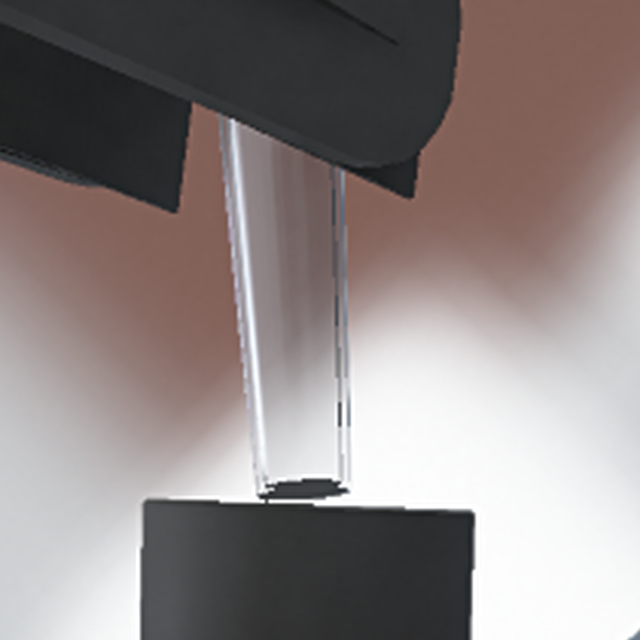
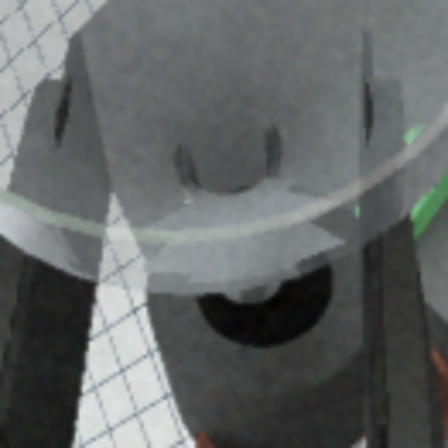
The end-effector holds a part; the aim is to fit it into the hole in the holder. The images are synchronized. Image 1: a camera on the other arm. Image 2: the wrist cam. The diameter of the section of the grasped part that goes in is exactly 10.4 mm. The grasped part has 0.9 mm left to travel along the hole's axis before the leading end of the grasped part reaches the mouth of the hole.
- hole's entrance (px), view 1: (310, 503)
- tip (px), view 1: (304, 493)
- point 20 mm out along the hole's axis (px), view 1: (317, 268)
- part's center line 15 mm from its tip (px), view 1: (293, 319)
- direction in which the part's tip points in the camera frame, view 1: [0.06, 0.98, 0.19]
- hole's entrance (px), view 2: (264, 283)
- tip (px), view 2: (249, 269)
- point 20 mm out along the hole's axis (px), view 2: (250, 191)
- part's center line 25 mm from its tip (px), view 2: (234, 189)
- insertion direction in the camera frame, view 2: [0.05, 0.61, 0.79]
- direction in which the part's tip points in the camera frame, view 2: [0.02, 0.46, 0.89]
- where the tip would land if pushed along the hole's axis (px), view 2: (249, 273)
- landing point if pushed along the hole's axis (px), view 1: (304, 503)

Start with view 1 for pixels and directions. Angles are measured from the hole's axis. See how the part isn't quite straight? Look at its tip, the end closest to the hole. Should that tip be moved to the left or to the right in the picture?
Left

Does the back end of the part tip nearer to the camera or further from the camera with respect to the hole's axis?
nearer

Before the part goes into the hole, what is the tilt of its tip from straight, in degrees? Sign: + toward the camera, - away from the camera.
-9.2°

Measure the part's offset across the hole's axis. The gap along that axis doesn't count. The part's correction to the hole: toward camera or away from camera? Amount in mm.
Toward camera, 2 mm.

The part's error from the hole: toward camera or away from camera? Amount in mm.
Away from camera, 2 mm.
